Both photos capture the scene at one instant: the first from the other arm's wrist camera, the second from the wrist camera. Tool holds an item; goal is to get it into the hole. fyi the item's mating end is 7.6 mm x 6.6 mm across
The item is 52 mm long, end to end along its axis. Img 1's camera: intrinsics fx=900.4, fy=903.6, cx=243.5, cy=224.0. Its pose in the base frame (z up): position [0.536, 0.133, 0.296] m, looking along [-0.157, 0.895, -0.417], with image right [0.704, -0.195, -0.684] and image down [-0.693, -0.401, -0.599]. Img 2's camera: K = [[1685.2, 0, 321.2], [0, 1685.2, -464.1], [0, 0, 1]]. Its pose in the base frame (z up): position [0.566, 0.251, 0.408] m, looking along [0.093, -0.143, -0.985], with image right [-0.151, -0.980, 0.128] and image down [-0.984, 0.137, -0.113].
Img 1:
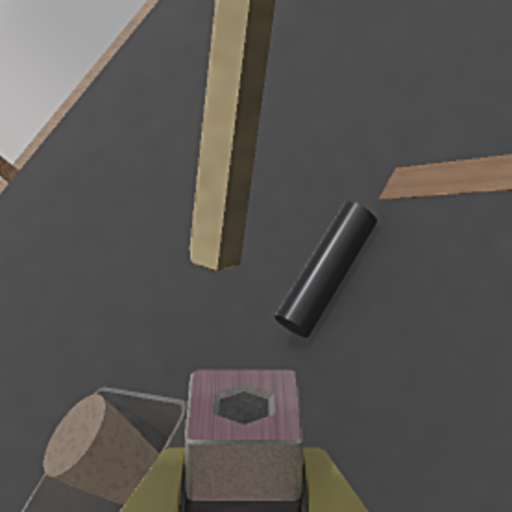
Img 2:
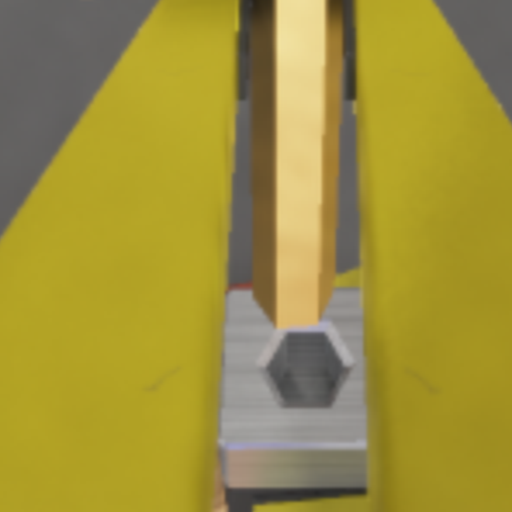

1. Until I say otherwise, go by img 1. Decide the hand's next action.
Tilt the item's rear end 7° to the left, pivoting on its tip. Turn it 6° clockwise, as seen from its rear end. Move the item 4 mm to the right and 1 mm toward the viewer. Then slide it straight in.
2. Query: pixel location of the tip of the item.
[214, 259]
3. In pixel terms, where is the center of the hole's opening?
[243, 402]
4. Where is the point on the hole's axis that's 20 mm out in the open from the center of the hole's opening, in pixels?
[243, 279]
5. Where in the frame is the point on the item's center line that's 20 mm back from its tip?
[231, 118]
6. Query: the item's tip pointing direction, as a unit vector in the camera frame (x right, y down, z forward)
[-0.12, 0.89, 0.43]
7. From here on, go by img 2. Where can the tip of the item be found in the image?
[293, 296]
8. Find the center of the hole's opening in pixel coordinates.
[305, 363]
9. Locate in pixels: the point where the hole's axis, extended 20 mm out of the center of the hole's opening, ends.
[301, 269]
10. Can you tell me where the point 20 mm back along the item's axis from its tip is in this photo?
[295, 160]
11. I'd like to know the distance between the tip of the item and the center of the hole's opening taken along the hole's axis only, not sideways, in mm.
23
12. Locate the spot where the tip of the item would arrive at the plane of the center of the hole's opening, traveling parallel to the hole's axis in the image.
[298, 403]
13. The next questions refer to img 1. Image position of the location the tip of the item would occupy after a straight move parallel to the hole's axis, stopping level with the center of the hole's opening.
[216, 400]
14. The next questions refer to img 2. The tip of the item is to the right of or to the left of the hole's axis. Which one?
left
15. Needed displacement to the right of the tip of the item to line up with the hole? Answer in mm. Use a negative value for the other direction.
1
